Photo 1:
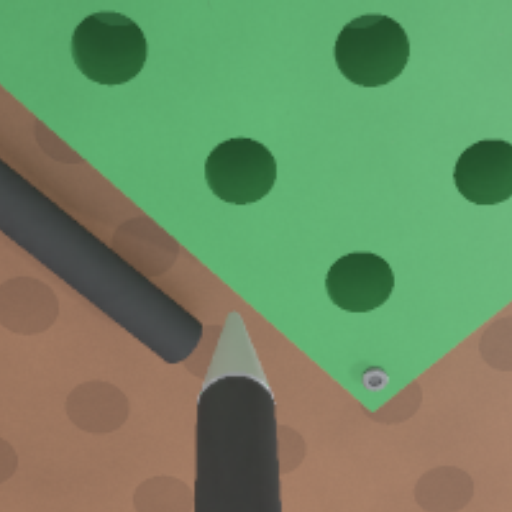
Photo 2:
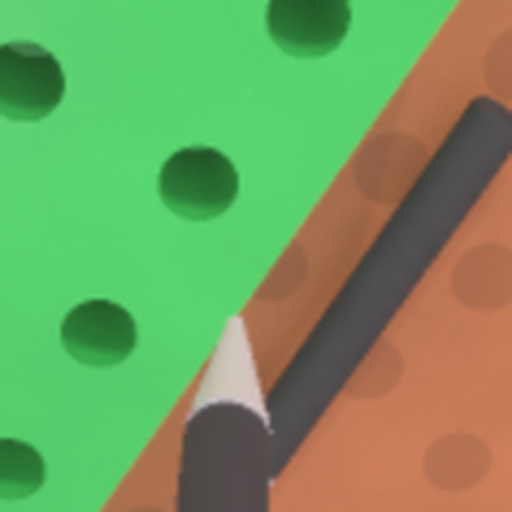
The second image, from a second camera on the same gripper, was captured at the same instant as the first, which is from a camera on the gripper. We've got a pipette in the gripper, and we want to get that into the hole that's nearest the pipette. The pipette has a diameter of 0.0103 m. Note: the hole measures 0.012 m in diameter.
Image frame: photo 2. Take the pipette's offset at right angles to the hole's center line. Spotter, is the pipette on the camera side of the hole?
No

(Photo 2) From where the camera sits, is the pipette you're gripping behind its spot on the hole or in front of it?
Behind

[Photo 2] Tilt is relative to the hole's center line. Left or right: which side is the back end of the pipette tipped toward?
Left

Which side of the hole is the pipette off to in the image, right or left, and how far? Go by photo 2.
Right, 4.0 mm

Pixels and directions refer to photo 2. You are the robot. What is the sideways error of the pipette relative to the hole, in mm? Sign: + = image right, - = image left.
+4.0 mm

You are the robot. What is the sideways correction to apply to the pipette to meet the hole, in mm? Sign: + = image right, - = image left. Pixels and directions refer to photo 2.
-4.0 mm
